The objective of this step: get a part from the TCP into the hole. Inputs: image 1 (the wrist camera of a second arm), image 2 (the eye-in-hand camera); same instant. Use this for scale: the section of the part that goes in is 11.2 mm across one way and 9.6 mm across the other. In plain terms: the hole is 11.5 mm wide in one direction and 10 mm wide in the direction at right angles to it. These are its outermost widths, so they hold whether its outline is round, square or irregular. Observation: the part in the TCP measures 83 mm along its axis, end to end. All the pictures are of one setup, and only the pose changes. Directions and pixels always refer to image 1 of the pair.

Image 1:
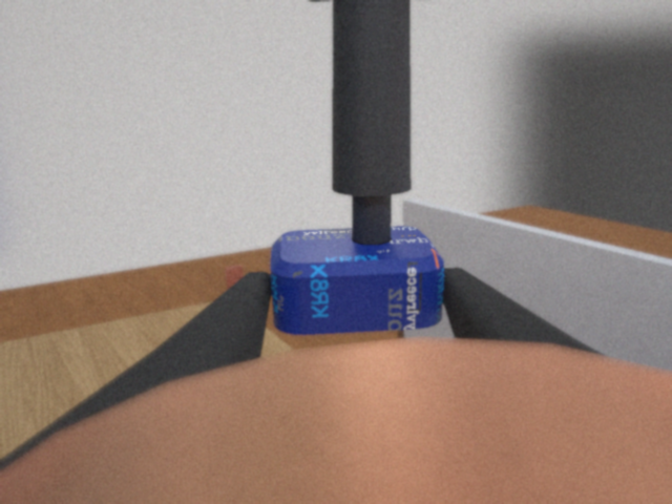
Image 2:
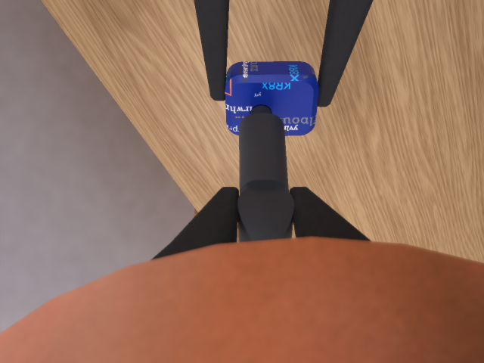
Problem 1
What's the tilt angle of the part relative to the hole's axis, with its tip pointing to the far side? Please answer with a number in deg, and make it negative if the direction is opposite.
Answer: 0
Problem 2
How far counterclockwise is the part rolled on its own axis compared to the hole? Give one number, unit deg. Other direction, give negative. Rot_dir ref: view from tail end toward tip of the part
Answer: 0
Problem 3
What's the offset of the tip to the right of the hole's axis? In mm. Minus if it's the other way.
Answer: 0.0

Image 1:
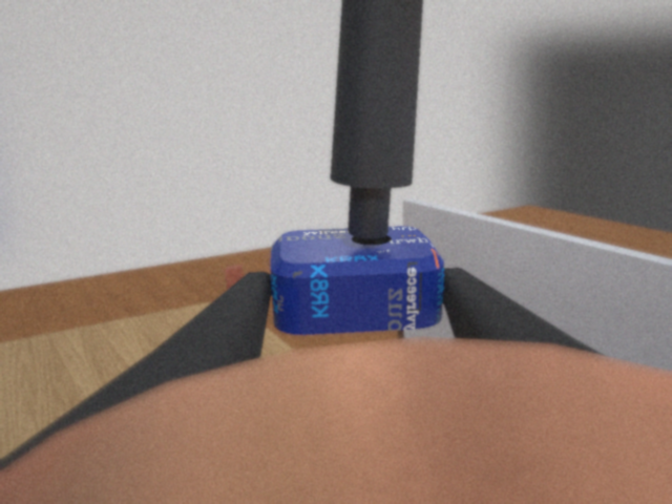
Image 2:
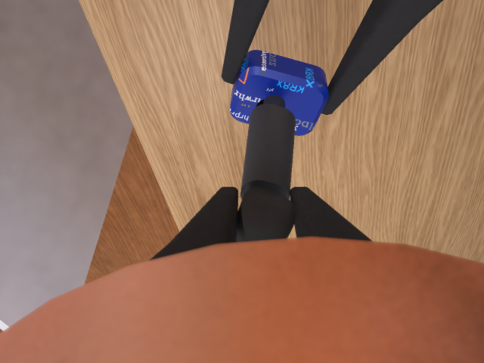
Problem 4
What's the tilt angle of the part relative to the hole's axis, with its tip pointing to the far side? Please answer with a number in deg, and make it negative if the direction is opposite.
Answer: 0
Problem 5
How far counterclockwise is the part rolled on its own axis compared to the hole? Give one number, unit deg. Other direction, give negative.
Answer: 1
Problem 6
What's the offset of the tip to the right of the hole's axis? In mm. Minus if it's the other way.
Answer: -0.9

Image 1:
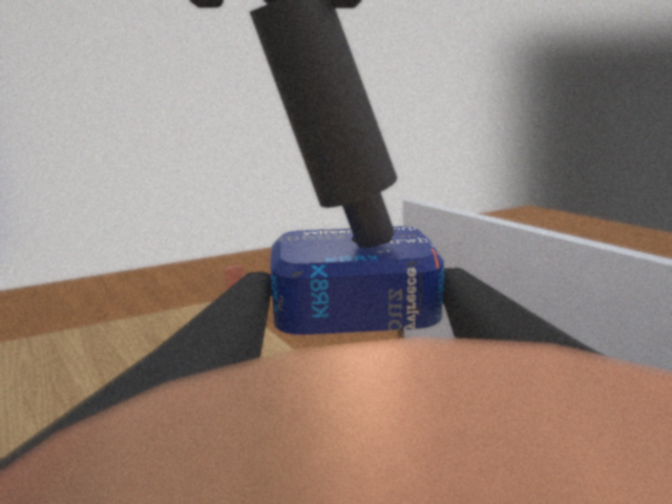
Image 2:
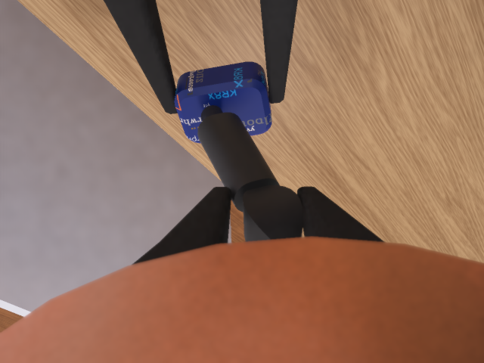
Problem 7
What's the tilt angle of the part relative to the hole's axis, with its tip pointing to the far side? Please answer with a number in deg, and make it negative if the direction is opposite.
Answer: 4
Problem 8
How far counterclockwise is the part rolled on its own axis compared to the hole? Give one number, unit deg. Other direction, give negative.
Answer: -10
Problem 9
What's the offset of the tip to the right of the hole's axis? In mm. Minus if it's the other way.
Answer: 1.1

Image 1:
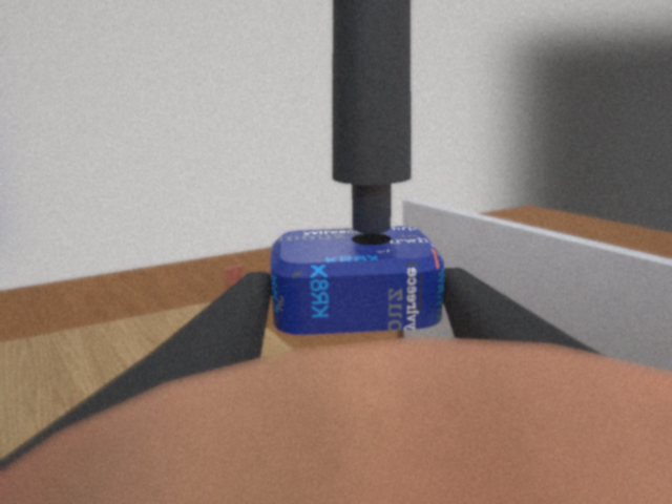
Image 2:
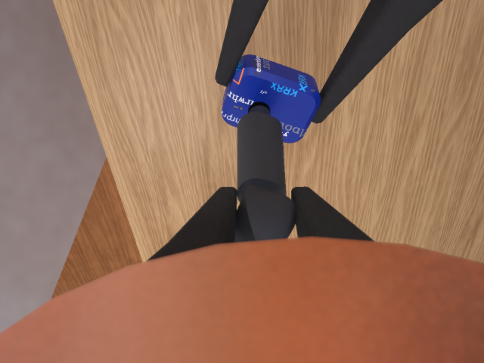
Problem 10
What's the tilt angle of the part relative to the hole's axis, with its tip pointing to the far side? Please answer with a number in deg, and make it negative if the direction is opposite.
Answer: 0
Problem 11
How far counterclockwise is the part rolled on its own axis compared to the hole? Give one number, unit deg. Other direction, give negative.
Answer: 0
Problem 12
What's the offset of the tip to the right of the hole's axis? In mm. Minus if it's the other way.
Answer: 0.0

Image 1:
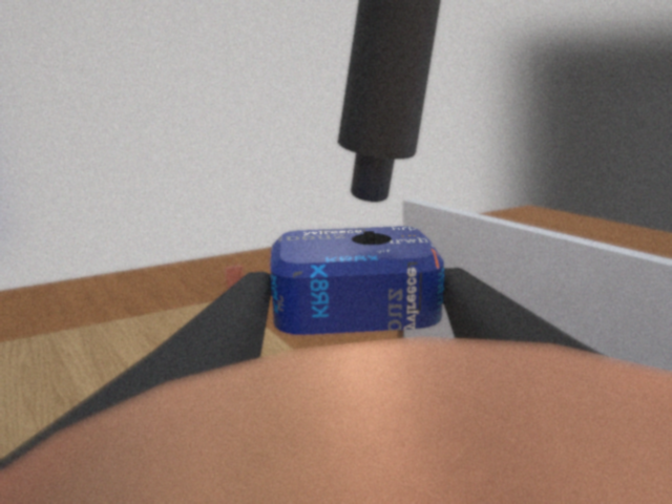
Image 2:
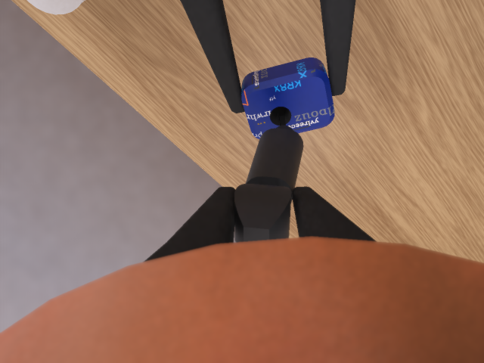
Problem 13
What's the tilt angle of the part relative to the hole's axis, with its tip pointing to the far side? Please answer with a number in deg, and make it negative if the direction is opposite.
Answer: 10
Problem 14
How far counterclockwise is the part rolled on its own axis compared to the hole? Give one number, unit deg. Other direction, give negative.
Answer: -15
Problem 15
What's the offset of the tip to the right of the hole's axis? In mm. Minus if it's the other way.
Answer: -0.5
